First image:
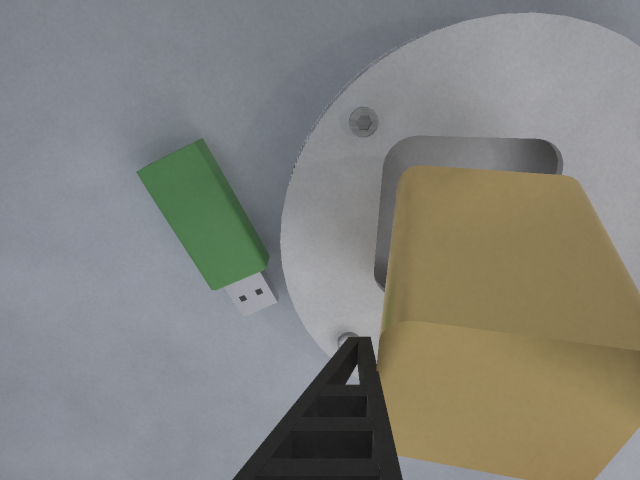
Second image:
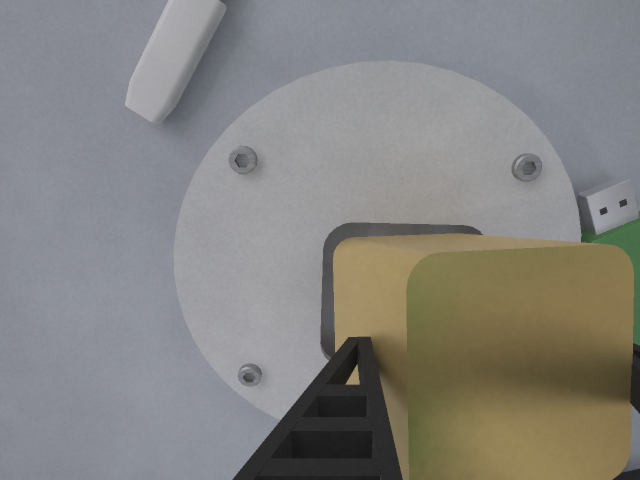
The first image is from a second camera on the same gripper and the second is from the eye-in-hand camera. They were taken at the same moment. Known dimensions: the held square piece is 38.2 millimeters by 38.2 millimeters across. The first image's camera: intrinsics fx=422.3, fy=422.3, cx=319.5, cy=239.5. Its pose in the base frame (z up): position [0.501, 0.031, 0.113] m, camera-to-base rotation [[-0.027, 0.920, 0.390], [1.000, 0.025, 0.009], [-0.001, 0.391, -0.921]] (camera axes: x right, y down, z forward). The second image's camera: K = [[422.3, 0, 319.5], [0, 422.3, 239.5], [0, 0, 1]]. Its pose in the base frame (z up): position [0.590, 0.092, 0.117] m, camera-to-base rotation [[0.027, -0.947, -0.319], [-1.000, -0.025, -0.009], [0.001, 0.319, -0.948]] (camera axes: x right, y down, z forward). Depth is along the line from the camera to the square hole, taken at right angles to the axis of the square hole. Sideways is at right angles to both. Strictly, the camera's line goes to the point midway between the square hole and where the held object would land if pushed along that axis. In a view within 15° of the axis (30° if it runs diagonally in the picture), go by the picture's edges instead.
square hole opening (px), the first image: [463, 224]
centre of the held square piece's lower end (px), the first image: [473, 241]
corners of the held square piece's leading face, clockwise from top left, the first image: [399, 163], [591, 177], [536, 307], [386, 289]
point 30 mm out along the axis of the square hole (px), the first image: [513, 280]
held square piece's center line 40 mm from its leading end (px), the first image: [492, 390]
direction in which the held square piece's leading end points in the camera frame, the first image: [0.20, -0.61, 0.77]
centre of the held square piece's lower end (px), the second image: [407, 310]
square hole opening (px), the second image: [401, 300]
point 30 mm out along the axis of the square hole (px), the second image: [428, 366]
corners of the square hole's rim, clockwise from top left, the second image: [323, 221], [493, 225], [469, 369], [319, 366]
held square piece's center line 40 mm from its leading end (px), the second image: [508, 364]
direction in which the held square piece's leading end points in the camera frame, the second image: [-0.20, -0.05, 0.98]
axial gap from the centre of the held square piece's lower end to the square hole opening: 8.3 mm
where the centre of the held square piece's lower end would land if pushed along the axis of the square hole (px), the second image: [401, 296]
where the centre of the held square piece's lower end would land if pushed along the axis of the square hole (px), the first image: [462, 228]
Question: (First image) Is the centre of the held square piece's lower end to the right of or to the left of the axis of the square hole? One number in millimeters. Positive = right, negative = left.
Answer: 0.0
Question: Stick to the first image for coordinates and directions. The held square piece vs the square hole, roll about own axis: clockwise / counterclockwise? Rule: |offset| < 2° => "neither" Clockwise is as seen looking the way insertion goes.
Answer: neither
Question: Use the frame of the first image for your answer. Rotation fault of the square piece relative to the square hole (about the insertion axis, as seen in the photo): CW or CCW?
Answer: CCW
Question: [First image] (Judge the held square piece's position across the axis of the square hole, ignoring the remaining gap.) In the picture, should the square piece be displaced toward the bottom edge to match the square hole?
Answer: No
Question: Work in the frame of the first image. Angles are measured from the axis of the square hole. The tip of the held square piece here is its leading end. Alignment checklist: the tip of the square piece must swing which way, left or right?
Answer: left
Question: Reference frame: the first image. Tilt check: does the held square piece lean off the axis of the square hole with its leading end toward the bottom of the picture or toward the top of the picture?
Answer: up
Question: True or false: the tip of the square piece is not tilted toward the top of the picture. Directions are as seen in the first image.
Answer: False
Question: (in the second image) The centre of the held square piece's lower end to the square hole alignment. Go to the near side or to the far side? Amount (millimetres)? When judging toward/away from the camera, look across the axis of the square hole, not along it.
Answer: far side, 1.2 mm
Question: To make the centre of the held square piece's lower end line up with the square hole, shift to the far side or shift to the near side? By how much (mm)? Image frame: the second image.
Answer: far side, 1.2 mm
